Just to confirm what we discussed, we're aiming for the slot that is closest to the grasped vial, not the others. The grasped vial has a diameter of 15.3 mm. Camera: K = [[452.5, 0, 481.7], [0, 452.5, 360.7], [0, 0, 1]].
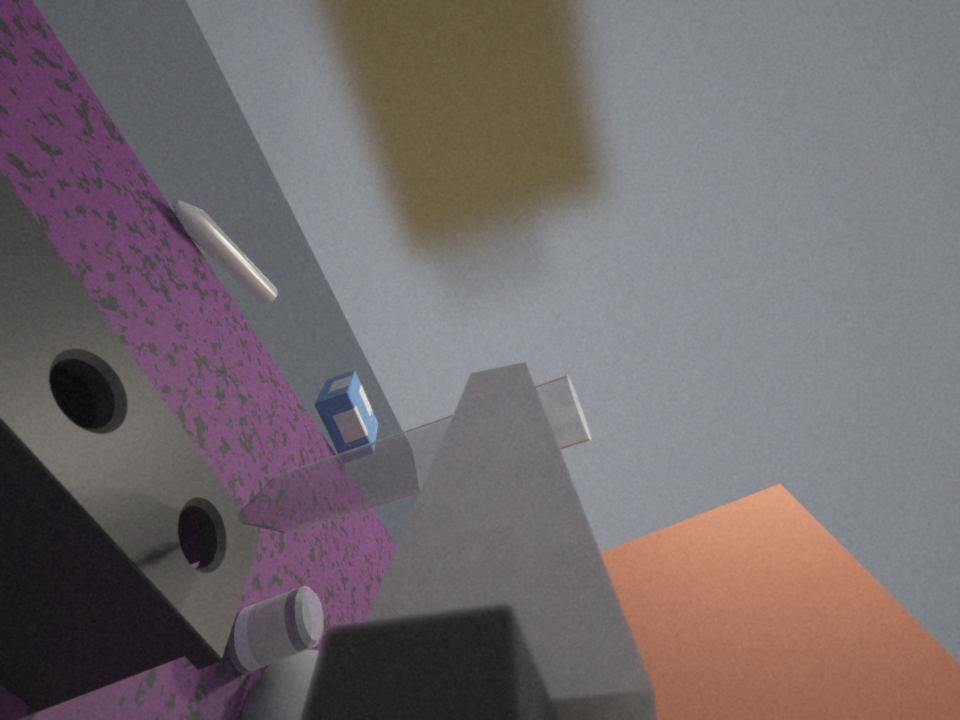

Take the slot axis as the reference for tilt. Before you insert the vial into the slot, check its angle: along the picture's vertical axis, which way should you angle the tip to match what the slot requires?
Down

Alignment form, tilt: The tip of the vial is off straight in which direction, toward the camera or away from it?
The tip is off straight by 16° away from the camera.

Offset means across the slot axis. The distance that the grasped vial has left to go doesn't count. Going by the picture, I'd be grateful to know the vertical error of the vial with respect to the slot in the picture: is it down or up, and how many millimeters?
Up, 0.7 mm

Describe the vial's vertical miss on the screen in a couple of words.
Too far up

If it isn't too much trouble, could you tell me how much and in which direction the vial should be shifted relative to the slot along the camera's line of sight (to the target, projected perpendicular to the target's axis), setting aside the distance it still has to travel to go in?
6.1 mm toward the camera
